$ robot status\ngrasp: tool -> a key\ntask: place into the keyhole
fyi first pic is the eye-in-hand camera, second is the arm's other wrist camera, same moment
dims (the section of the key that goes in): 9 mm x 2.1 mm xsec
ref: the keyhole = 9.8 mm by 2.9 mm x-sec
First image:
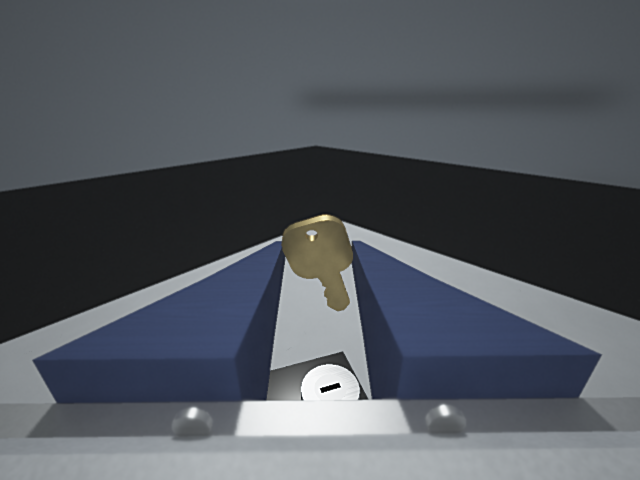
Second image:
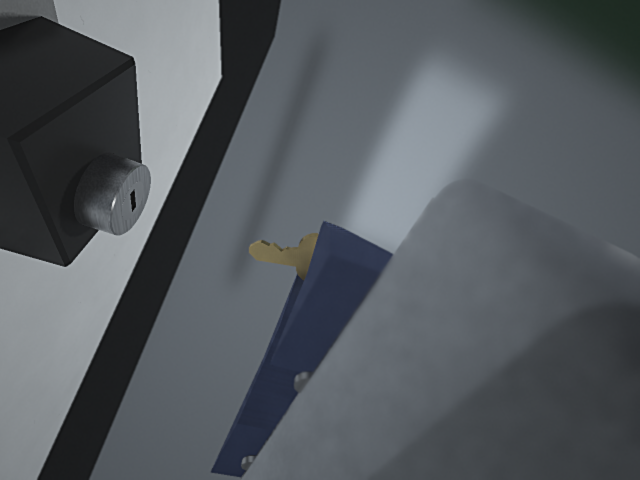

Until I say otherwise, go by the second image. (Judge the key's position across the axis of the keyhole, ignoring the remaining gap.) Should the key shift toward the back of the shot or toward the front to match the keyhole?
Toward the front

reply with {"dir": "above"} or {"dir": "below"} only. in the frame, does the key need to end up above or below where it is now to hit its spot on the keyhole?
{"dir": "above"}

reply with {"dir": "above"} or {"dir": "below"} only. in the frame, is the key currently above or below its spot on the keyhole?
{"dir": "below"}

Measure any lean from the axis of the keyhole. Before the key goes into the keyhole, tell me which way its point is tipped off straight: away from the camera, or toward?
Away

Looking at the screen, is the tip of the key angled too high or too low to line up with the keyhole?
Too low

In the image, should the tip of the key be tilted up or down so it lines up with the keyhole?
up
